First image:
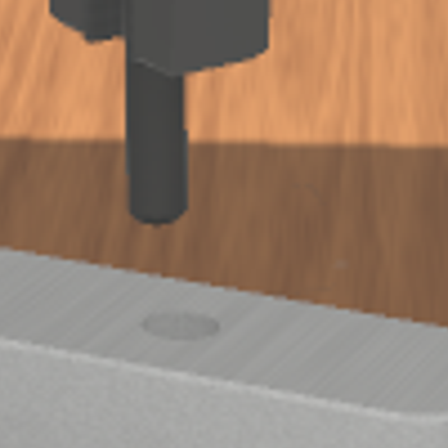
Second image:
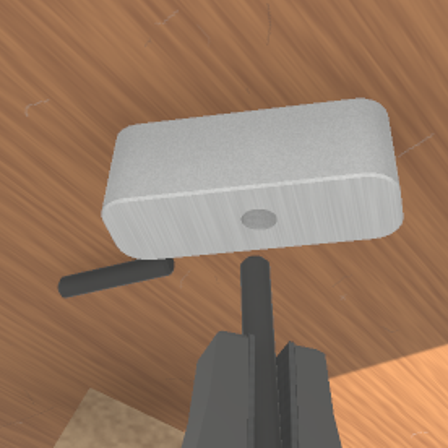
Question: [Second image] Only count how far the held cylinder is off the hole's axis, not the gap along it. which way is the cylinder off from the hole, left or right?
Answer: left

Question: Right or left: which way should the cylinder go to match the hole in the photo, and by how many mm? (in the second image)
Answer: Right, 0.7 mm

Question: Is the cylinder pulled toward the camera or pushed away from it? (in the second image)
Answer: pulled

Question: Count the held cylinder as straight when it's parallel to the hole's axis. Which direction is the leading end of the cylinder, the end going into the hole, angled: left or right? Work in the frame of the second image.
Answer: left

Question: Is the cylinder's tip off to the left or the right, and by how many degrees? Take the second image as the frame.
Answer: The left, 4°

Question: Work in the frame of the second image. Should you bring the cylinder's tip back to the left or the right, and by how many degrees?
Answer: The right, 4°

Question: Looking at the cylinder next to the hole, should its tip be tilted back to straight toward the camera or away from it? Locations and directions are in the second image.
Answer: Its tip should be tilted back away from the camera.

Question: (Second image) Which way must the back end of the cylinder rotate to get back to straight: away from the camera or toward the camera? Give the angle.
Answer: Toward the camera, 2°

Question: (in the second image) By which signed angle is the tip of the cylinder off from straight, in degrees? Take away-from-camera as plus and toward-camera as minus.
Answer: -2°
